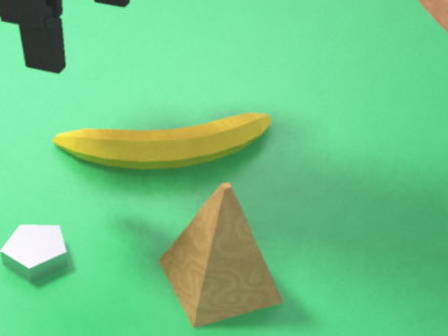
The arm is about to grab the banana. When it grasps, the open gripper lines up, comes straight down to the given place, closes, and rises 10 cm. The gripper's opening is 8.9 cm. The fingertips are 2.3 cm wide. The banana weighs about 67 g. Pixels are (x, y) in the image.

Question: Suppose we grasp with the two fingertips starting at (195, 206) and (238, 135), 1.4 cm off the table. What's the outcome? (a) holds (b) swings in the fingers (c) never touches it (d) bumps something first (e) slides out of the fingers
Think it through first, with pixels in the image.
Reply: Way in: a finger hits the banana at (225, 120).
Answer: d
